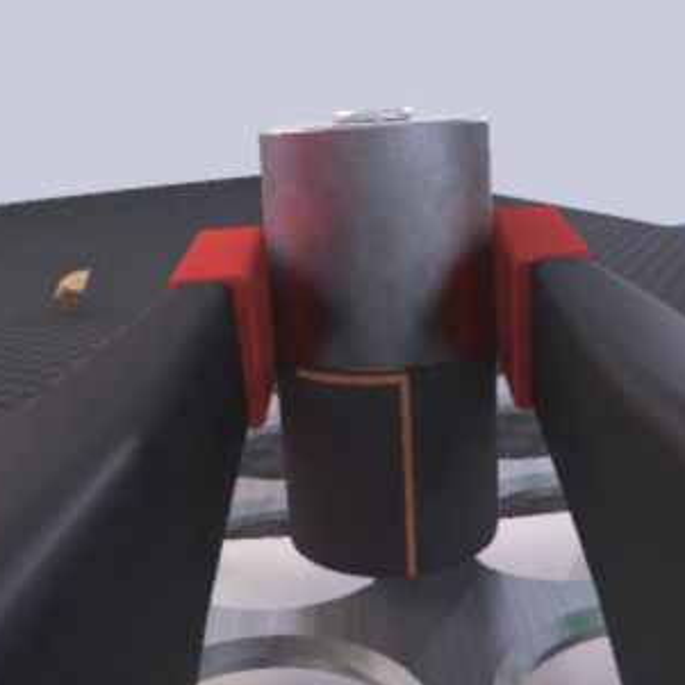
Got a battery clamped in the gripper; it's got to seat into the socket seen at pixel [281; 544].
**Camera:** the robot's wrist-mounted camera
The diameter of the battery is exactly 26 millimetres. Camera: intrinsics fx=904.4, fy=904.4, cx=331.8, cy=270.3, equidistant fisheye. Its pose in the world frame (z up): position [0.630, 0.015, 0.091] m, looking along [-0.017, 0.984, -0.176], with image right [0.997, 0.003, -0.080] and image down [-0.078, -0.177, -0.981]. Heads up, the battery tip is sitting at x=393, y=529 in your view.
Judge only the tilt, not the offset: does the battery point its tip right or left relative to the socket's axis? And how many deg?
left, 1°
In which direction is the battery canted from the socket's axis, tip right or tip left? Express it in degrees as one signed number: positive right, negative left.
-1
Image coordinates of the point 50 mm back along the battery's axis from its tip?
x=372, y=121
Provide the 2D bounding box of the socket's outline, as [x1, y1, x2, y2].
[173, 499, 389, 600]
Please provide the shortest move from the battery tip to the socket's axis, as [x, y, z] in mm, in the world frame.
[-14.3, 0.8, 0.0]
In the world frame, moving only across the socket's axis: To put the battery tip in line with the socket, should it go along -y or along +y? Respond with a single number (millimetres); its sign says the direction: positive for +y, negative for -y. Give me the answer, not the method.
0.8
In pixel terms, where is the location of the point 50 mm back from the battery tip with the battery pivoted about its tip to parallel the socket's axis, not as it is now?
x=365, y=122
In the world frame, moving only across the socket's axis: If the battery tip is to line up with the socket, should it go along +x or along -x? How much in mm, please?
-x, 14.3 mm
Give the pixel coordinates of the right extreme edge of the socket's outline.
x=389, y=535
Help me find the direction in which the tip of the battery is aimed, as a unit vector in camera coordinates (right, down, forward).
[0.06, 0.98, 0.18]
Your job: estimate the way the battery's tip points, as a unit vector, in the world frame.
[-0.02, 0.00, -1.00]
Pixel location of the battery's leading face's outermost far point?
x=384, y=488
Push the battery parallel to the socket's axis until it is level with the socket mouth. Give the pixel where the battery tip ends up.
x=394, y=539
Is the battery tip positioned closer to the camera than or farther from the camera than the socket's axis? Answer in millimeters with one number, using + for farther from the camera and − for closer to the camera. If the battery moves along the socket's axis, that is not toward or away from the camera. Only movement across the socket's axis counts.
-1.3
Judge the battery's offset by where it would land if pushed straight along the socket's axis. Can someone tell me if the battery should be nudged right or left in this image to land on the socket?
It should be nudged left.
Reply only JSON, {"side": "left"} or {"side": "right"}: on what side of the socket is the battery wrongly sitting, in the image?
{"side": "right"}
